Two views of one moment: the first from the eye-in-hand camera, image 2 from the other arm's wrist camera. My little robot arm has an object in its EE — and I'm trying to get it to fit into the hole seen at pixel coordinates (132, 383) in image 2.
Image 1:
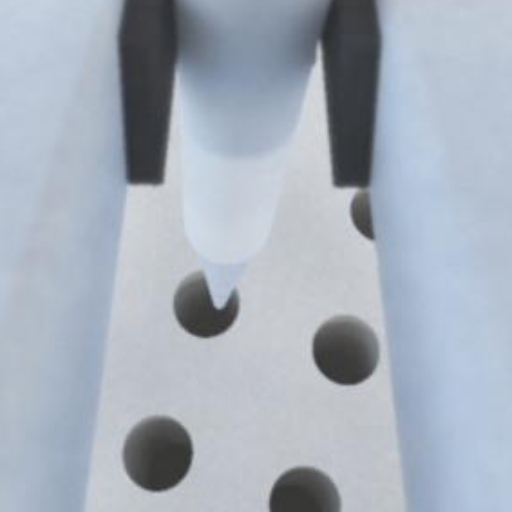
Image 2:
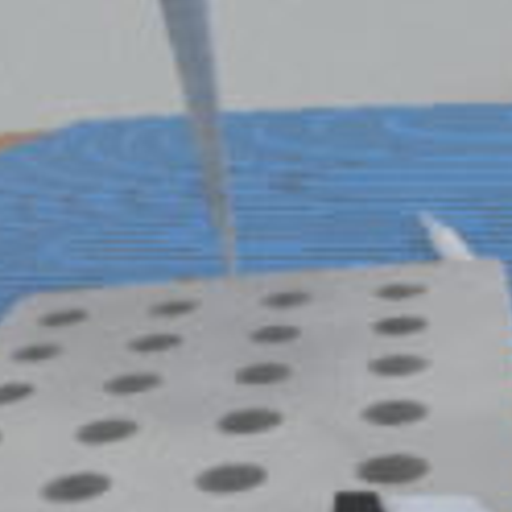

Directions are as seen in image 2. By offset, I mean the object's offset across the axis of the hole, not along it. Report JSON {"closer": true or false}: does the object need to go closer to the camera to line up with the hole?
{"closer": false}
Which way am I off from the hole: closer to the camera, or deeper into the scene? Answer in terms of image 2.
Closer to the camera.
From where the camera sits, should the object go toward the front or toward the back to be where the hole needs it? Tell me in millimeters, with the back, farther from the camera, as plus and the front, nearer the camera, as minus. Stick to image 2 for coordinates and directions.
+1.4 mm
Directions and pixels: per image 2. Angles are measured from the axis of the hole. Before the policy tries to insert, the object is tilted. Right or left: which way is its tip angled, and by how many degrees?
Right, 2 degrees
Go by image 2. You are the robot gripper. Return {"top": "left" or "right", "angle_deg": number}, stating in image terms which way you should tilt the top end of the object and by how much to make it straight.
{"top": "right", "angle_deg": 2}
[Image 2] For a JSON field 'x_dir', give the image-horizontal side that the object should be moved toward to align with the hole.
left
